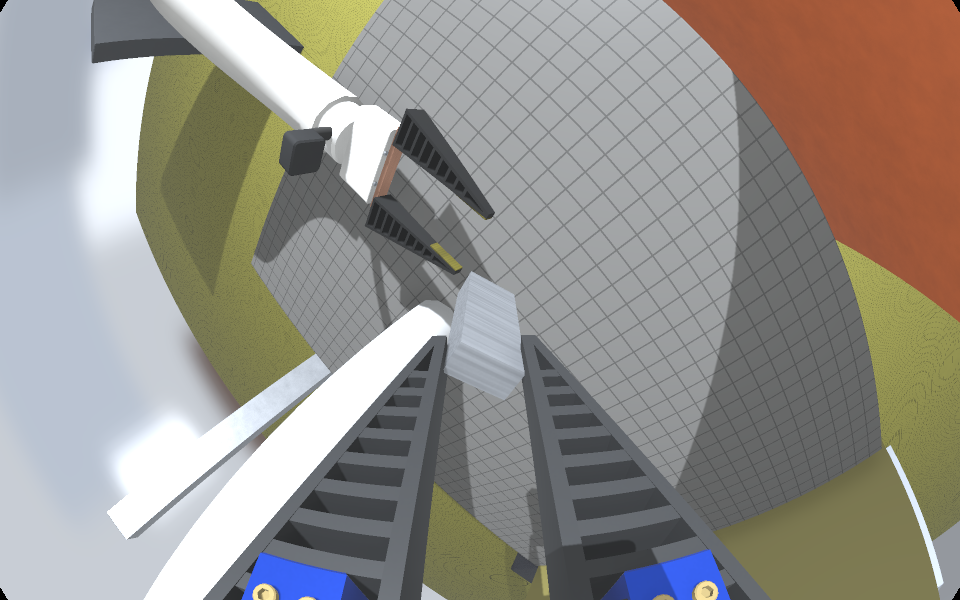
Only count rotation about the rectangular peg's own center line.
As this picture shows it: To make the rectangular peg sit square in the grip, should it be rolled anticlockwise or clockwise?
anticlockwise
